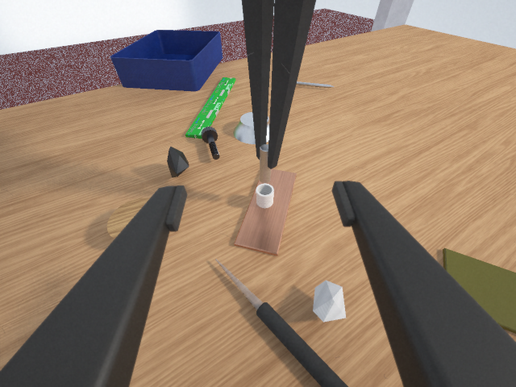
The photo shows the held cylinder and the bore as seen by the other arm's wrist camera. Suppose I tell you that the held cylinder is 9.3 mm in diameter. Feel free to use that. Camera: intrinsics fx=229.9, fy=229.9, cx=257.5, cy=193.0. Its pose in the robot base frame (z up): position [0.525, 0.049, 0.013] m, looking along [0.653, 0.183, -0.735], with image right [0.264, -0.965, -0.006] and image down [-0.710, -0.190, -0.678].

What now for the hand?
It's lined up and straight, so push it straight in.

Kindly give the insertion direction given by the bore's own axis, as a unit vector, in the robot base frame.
[0.00, 0.00, -1.00]

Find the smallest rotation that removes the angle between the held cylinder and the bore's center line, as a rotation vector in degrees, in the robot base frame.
[-1, -2, 0]

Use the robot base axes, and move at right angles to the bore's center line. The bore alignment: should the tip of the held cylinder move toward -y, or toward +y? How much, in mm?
-y, 0.4 mm

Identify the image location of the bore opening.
[265, 189]

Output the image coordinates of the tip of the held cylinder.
[264, 179]

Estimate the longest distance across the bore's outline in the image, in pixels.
14 px

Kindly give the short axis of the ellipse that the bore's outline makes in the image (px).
10 px

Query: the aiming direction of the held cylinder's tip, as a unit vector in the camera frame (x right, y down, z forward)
[-0.01, 0.70, 0.71]

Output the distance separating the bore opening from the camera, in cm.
20.1 cm

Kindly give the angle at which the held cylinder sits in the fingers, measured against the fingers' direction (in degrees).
0.0°

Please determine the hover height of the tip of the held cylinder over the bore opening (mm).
11.8 mm

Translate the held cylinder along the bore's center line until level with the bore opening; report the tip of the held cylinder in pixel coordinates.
[264, 189]

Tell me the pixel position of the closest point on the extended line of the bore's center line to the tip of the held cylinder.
[265, 180]
